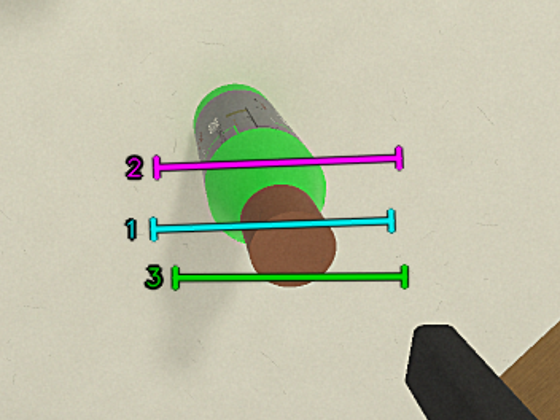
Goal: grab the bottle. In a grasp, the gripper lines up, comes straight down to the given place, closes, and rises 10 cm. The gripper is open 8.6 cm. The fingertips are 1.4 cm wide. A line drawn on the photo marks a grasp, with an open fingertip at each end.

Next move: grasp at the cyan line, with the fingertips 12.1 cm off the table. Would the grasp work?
Yes.
